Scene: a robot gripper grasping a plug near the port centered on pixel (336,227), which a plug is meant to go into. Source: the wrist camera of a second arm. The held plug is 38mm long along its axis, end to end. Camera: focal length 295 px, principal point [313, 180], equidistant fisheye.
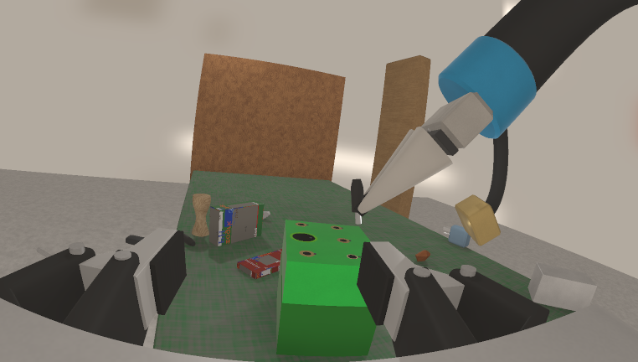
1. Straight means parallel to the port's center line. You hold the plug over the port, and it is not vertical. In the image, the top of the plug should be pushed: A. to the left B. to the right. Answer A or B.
B
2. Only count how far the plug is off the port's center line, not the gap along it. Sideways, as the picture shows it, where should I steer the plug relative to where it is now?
Further left
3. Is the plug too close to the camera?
Yes.
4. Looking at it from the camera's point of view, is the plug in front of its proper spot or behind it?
front
